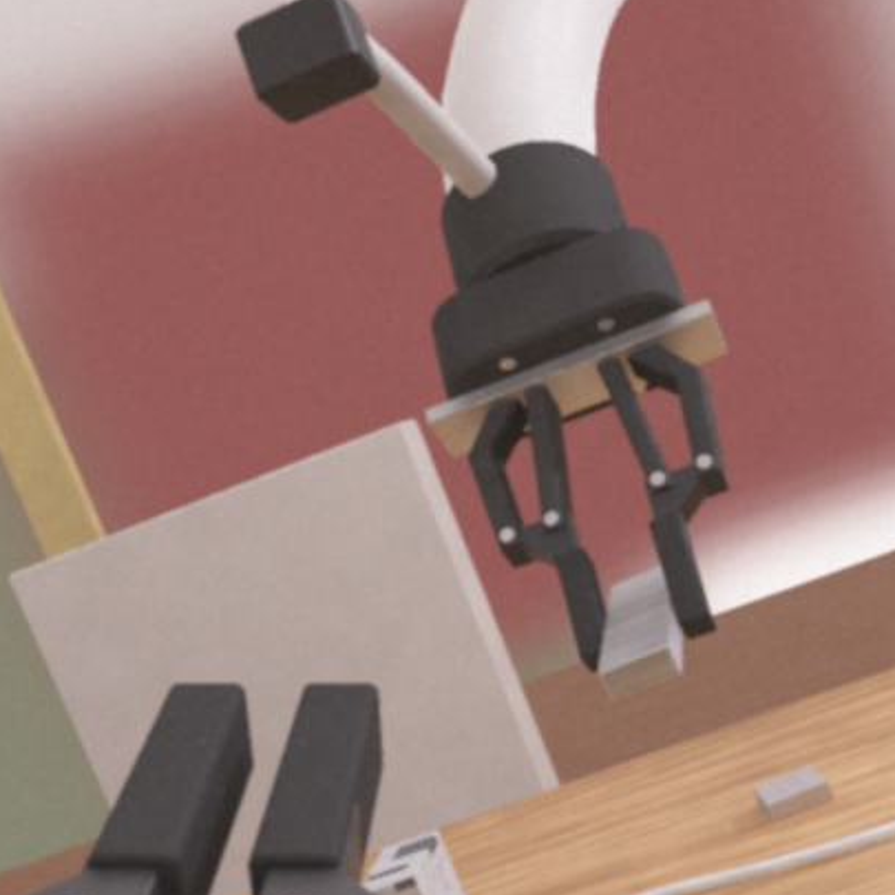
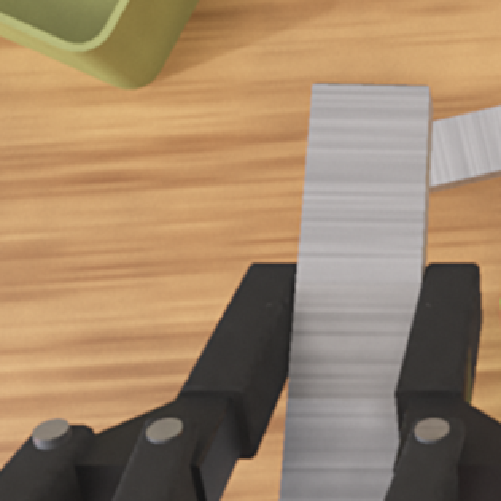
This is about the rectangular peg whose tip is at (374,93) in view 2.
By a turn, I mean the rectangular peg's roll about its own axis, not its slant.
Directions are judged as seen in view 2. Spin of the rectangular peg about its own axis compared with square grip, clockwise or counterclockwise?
Clockwise
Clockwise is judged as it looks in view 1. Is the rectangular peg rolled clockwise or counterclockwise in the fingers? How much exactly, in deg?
Counterclockwise, 3°
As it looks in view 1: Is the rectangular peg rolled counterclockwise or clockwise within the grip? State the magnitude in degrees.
Counterclockwise, 3°
